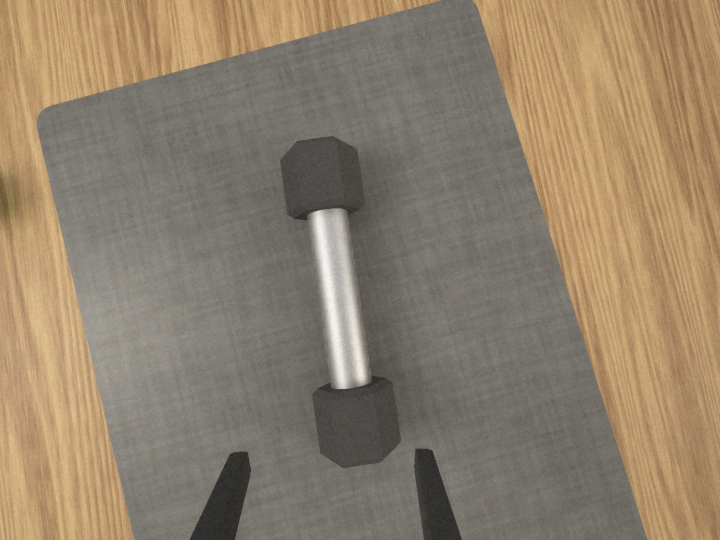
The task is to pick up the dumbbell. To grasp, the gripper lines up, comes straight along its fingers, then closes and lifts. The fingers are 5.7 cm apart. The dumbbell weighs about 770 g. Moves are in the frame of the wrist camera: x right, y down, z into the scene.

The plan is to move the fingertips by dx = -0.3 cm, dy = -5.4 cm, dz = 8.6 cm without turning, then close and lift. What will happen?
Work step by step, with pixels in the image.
Open fingertips: (286, 291) and (388, 289)
Their height above the table: 2.9 cm
Way in: clear.
The fingers overlap it by 0.6 cm from their tips.
They meet a corner or a slope.
That's too steep for friction to hold.
Answer: It slips out of the fingers as they lift.

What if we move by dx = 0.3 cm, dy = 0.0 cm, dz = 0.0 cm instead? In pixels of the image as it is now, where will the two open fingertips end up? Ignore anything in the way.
(258, 460) and (423, 458)

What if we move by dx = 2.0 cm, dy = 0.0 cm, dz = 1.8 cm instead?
(312, 439) and (458, 436)

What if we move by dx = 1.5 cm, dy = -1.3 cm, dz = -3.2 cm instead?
(272, 471) and (487, 467)

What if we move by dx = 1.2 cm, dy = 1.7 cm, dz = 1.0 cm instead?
(289, 494) and (442, 491)

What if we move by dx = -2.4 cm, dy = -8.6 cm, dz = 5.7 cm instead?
(234, 228) and (350, 226)

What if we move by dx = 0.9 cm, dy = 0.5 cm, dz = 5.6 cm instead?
(299, 415) and (416, 413)
